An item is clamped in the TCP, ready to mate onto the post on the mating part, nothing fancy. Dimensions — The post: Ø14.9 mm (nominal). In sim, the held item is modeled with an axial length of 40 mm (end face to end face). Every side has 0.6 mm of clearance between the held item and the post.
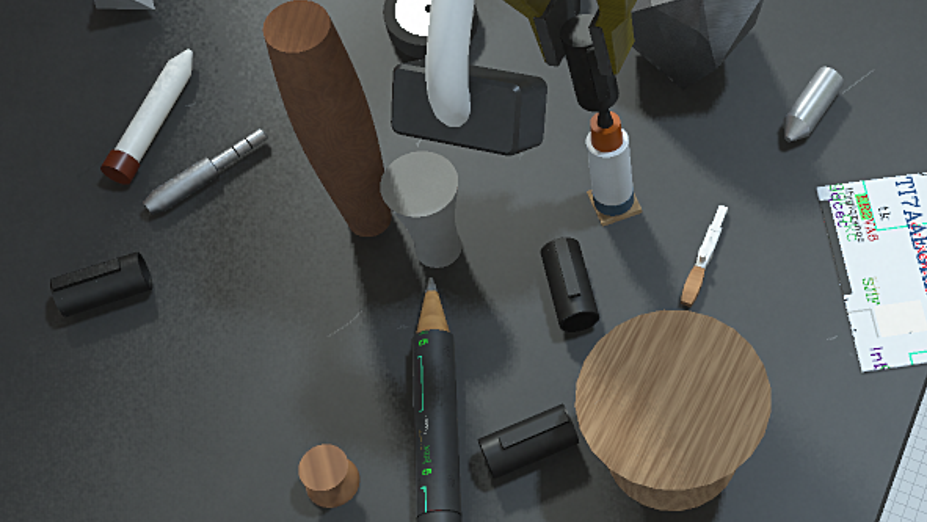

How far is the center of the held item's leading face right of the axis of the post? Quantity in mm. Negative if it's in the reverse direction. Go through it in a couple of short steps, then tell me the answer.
Leading end at [598, 96], post at [603, 110]
Gap along the axis ≈ 7.5 mm
Pushed straight on, it lands at [599, 107]
Its miss has a component of 4.1 px left
Scale that way ≈ 2.27 px/mm
Offset = 4.1 / 2.27 = 1.8 mm
Answer: -1.8
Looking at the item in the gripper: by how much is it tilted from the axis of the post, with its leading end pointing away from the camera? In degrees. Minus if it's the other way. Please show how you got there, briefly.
Leading end at [598, 96]
30 mm back along its center line: [586, 47]
If it were straight, that would be at [592, 48]
The difference has a component of 1.7 px away from the camera
At about 1.77 px/mm, that's 1.7 / 1.77 = 1.0 mm
Its back end leans asin(1.0 / 30) = 2° that way, so its leading end points toward the camera
Answer: -2
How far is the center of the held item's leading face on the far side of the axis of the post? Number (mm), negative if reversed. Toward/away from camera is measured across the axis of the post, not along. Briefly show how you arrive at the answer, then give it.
Leading end at [598, 96], post at [603, 110]
Gap along the axis ≈ 7.5 mm
Pushed straight on, it lands at [599, 107]
Its miss has a component of 3.2 px away from the camera
Scale that way ≈ 1.73 px/mm
Offset = 3.2 / 1.73 = 1.8 mm
Answer: 1.8
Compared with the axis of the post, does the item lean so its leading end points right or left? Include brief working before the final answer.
Leading end at [598, 96]
30 mm back along its center line: [586, 47]
If it were straight, that would be at [592, 48]
The difference has a component of 5.9 px left
At about 2.4 px/mm, that's 5.9 / 2.4 = 2.5 mm
Its back end leans asin(2.5 / 30) = 5° that way, so its leading end points right
Answer: right
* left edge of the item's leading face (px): [577, 99]
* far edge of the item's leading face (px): [596, 80]
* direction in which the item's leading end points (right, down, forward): [0.13, 0.55, 0.83]
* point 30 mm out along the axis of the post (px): [598, 63]
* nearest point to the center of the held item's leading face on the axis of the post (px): [602, 98]
